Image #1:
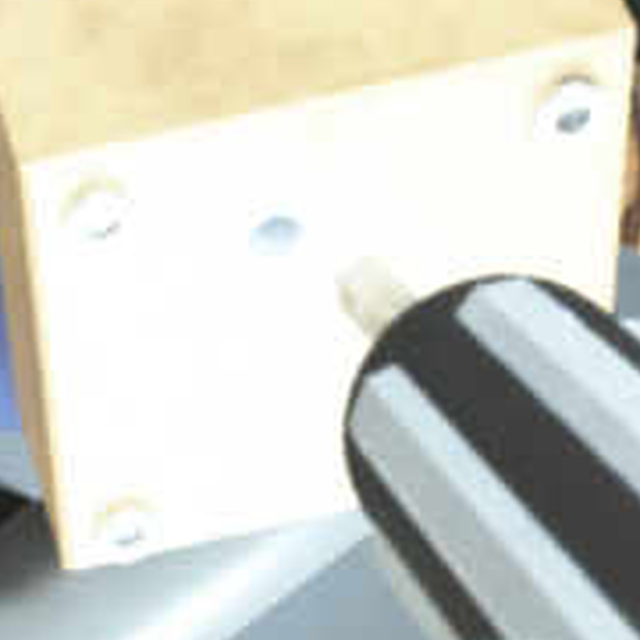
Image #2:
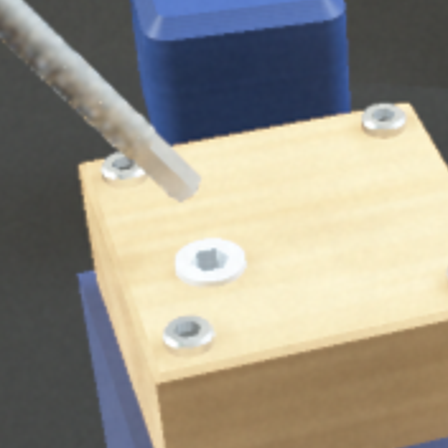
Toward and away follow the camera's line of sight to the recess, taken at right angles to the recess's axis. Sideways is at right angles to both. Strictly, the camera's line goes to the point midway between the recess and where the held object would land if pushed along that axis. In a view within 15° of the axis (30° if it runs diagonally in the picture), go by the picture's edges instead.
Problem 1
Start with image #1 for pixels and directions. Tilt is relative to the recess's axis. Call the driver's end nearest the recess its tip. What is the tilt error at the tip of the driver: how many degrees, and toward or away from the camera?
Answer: 32° away from the camera
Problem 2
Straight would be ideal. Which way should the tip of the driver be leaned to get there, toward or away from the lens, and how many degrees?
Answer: Toward the lens, 32°
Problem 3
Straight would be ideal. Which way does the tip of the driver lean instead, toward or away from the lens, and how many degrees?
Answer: Away from the lens, 32°
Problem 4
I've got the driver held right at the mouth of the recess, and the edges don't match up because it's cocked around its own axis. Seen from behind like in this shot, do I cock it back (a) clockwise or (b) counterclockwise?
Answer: b
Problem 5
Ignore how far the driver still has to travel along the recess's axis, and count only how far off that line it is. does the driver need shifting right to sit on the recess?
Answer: no
